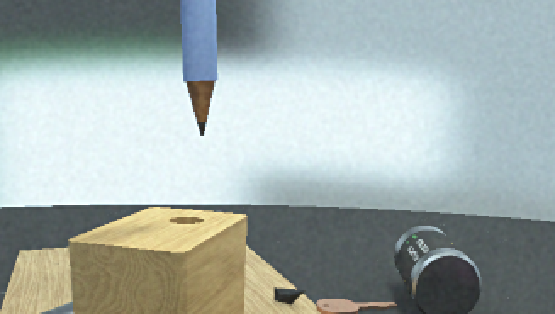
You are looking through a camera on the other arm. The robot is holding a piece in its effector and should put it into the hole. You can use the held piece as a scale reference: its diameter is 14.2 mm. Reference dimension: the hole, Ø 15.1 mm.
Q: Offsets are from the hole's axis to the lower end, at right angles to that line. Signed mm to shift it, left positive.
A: 6 mm
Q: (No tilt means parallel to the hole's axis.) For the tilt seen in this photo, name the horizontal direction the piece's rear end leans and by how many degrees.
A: Left, 2°
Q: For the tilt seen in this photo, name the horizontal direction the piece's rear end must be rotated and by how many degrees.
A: Right, 2°
